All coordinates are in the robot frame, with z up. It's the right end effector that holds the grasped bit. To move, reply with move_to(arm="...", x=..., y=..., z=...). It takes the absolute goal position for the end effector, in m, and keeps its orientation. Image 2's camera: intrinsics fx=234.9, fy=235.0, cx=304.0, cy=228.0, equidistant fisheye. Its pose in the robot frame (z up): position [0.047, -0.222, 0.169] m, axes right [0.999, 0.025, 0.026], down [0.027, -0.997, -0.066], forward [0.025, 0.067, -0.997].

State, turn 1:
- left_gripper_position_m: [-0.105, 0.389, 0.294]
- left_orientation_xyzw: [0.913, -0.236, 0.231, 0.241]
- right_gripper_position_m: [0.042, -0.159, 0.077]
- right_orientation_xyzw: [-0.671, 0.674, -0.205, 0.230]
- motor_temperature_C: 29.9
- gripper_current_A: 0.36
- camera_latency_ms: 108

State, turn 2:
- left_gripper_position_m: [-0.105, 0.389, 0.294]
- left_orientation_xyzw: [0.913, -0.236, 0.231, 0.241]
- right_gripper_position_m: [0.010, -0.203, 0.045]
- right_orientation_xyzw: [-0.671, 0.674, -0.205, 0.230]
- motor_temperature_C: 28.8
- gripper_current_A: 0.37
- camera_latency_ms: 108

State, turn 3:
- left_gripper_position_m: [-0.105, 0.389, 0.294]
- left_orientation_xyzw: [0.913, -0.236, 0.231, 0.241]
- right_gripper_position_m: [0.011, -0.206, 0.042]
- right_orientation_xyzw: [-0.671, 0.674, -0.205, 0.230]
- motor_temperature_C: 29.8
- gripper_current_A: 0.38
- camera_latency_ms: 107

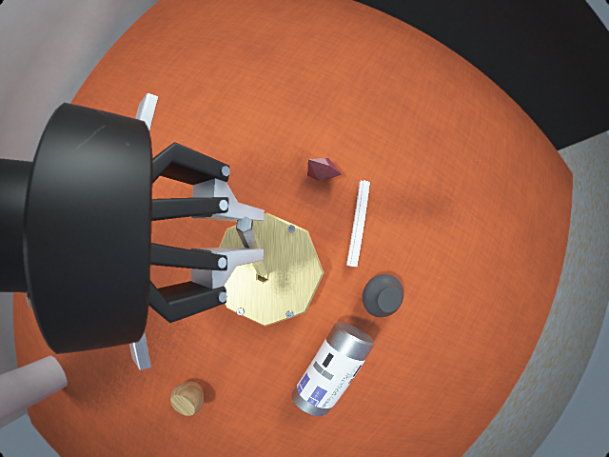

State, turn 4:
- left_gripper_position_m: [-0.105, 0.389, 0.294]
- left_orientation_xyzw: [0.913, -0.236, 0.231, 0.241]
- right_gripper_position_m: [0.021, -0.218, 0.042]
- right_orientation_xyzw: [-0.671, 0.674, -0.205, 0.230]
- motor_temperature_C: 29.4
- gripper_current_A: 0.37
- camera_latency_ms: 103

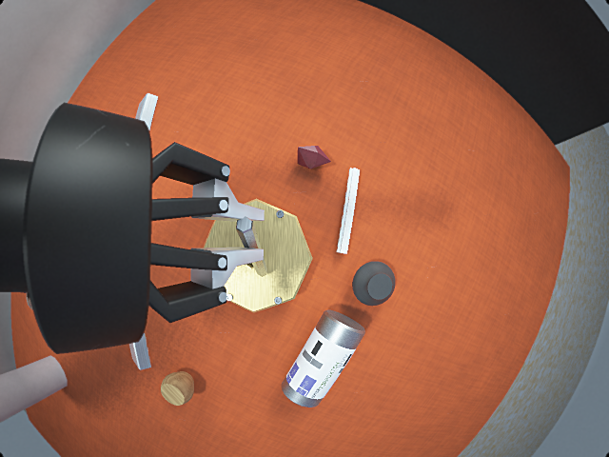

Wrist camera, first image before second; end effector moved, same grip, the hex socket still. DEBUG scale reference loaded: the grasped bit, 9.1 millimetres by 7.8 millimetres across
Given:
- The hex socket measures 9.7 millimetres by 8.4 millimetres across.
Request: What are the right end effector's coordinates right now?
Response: [0.021, -0.218, 0.042]
